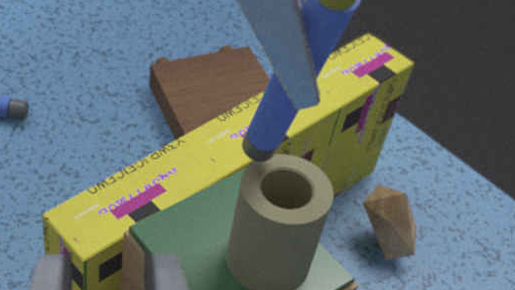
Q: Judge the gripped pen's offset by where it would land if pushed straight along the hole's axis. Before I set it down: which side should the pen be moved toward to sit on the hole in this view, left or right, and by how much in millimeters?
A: Right, 11.1 millimeters
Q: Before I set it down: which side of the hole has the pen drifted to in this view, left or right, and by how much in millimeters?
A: Left, 11.1 millimeters
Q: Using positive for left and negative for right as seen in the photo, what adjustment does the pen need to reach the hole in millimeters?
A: -11.1 mm
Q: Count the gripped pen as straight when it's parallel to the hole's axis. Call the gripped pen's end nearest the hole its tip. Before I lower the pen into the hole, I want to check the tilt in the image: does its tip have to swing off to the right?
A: Yes
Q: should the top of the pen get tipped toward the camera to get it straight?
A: no
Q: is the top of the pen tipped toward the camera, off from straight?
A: yes
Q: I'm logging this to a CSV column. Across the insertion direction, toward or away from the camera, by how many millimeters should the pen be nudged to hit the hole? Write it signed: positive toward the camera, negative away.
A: 8.7
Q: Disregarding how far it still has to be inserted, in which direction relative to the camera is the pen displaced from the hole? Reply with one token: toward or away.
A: away
